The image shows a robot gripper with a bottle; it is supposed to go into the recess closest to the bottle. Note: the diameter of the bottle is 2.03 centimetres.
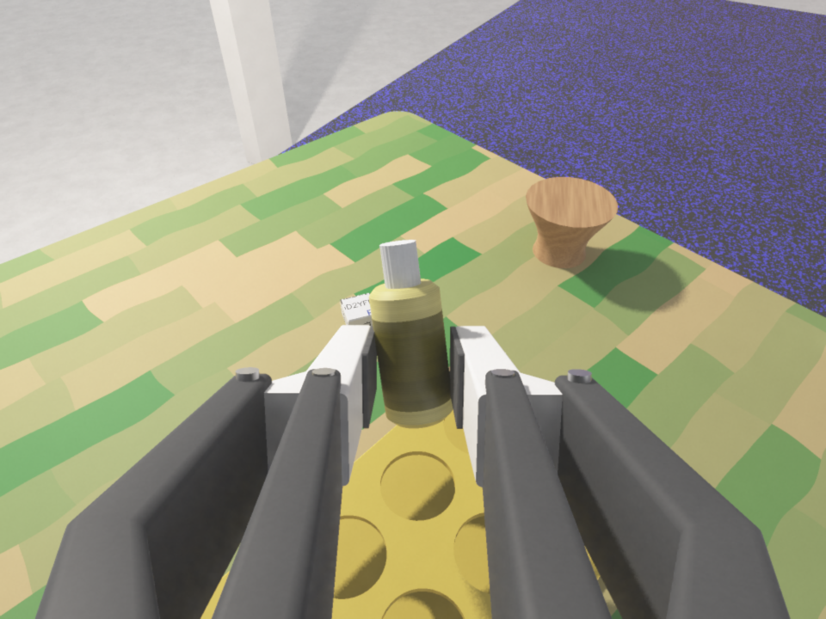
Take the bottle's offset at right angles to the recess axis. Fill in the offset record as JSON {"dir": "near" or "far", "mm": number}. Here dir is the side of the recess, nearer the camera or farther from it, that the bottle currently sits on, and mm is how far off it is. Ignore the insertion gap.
{"dir": "far", "mm": 4.0}
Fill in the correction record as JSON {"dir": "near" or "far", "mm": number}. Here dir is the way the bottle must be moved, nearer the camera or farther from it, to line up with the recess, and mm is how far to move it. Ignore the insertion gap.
{"dir": "near", "mm": 4.0}
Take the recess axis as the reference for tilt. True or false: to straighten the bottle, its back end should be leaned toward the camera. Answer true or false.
true
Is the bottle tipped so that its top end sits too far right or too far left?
left
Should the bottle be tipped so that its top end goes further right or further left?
right
